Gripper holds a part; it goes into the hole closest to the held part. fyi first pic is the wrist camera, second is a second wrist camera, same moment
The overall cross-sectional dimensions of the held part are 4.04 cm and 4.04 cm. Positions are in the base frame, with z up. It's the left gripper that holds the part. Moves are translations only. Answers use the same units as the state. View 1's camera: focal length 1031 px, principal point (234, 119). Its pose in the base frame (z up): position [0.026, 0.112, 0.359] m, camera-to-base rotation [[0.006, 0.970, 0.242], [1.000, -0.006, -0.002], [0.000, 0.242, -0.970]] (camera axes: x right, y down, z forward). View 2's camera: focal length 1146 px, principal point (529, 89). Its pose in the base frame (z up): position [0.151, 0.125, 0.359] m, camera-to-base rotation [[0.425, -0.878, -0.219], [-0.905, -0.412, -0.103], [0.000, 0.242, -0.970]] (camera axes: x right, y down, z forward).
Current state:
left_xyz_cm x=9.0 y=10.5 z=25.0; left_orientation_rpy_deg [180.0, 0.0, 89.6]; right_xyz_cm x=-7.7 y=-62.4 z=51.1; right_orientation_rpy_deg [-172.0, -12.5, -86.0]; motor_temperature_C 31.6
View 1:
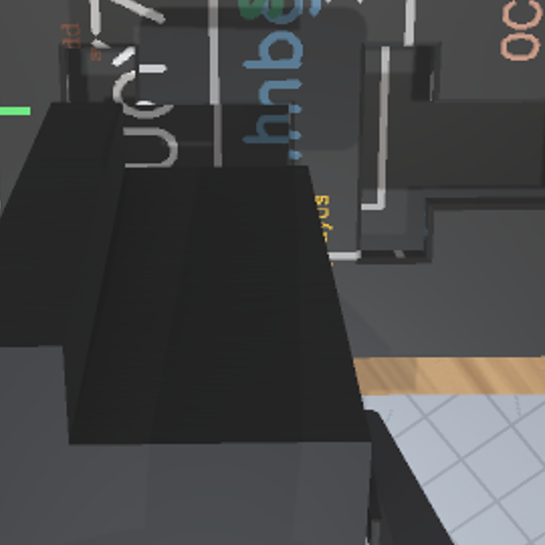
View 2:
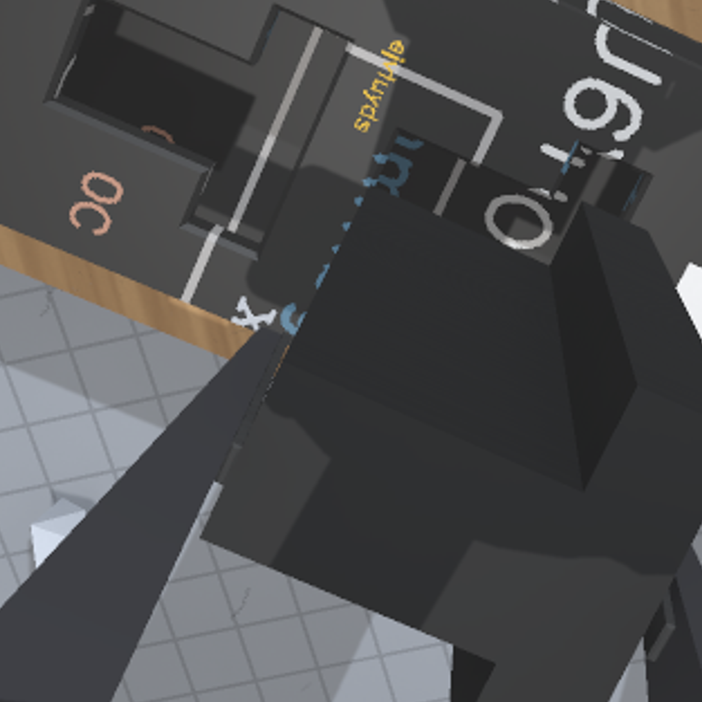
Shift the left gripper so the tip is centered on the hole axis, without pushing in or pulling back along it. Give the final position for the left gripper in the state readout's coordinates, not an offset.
x=8.9 y=10.3 z=25.0

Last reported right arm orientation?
[-172.0, -12.5, -86.0]

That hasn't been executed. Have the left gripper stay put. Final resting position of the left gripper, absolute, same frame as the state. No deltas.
x=9.0 y=10.5 z=25.0
